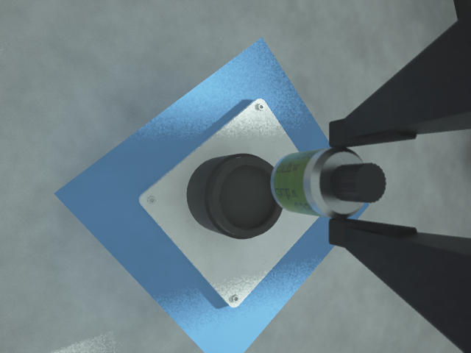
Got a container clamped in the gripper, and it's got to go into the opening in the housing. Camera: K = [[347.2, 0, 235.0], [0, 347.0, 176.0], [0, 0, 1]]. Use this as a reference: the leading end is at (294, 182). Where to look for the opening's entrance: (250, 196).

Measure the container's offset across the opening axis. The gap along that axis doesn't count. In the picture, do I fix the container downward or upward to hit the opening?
Fix it downward in the picture.
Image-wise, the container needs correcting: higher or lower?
Lower
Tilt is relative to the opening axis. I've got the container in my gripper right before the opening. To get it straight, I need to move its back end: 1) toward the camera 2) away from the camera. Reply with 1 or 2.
2
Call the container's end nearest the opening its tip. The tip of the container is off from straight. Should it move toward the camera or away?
toward
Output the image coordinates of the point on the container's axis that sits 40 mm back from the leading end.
(362, 182)
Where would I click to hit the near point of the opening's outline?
(220, 195)
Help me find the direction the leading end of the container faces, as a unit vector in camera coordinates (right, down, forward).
[-0.39, 0.01, 0.92]
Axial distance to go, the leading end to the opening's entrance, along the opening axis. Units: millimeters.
40.0 mm
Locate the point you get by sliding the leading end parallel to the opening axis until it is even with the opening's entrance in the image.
(250, 182)
